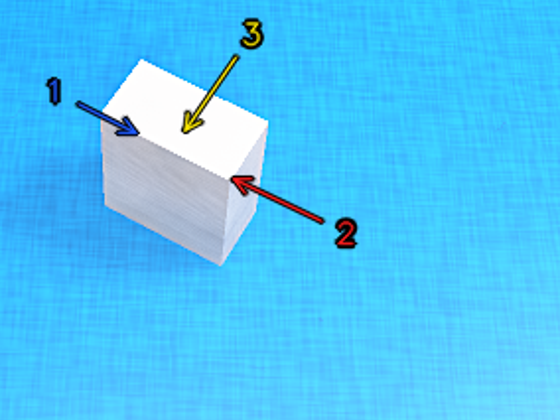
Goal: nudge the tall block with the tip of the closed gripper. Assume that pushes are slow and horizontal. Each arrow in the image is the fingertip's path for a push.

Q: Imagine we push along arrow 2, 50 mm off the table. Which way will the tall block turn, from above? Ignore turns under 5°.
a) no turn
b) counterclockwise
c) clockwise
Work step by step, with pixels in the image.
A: The push goes from (321, 221) to (234, 179).
In the image, it goes mostly left.
The center of mass is at (182, 166). Projected to the push's height, it's at (182, 154).
The push's line passes through the center of mass.
Pushing left, through the center of mass, slides it with almost no turn.
Answer: a
